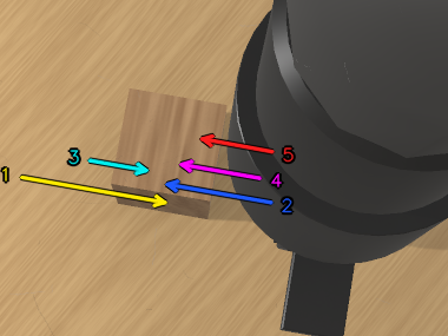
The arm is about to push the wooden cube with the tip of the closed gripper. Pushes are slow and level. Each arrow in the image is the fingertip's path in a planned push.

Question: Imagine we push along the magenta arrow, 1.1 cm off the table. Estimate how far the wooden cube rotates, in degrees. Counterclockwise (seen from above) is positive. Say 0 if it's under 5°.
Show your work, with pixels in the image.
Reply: The push goes from [259, 178] to [181, 164].
In the image, it goes mostly left.
The center of mass is at [170, 156]. Projected to the push's height, it's at [170, 162].
The push's line passes through the center of mass.
Pushing left, through the center of mass, slides it with almost no turn.
Answer: 0
